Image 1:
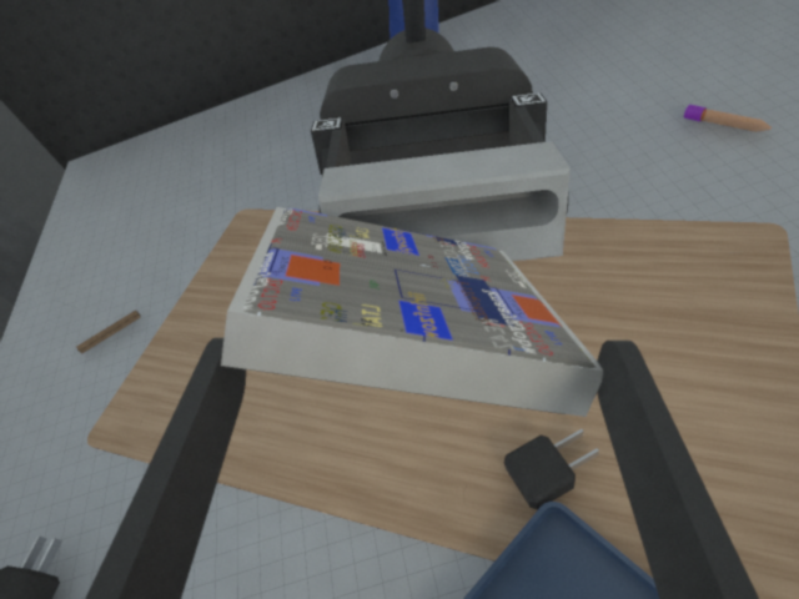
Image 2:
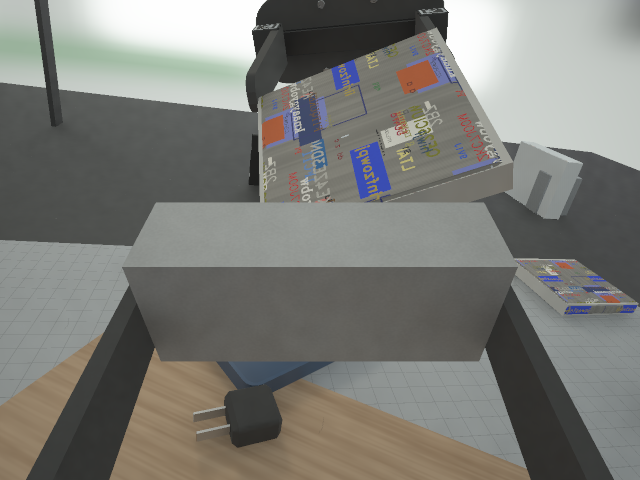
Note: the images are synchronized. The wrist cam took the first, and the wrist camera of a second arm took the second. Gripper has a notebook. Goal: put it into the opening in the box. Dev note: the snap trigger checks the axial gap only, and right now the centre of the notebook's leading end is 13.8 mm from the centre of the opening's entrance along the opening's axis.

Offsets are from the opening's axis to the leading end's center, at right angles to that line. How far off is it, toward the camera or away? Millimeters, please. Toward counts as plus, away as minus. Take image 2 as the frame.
-4 mm
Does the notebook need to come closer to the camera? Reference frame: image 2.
Yes.
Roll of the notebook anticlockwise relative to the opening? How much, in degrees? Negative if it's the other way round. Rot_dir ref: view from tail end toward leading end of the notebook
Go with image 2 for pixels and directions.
-20
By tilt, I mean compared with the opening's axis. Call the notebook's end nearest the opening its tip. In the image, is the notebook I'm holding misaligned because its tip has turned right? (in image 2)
Yes
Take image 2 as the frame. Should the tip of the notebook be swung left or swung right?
It should be swung left.
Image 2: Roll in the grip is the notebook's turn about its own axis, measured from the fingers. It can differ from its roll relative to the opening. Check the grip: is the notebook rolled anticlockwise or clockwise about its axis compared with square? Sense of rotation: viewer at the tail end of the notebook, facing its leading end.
clockwise
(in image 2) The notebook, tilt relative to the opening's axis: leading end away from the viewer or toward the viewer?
away
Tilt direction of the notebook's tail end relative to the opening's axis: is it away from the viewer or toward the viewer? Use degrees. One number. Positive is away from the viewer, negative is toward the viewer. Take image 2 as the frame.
-13
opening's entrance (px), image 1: (445, 219)
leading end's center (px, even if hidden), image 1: (392, 246)
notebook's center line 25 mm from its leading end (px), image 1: (398, 270)
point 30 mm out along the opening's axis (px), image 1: (452, 260)
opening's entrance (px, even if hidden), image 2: (319, 238)
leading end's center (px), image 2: (381, 216)
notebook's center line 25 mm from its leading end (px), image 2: (369, 166)
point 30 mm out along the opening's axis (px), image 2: (319, 187)
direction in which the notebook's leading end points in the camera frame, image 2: [0.10, 0.79, -0.61]
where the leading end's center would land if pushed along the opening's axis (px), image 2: (386, 242)
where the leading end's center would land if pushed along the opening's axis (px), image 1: (391, 228)
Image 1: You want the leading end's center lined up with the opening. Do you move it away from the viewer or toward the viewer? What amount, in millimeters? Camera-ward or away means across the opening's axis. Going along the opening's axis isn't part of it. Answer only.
2 mm toward
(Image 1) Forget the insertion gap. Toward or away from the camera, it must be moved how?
Toward the camera
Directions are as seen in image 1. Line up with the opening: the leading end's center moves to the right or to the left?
right
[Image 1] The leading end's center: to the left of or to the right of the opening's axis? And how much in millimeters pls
21 mm left
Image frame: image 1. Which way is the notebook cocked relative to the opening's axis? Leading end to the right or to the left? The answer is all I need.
left
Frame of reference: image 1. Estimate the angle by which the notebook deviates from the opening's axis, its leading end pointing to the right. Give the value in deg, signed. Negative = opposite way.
-6
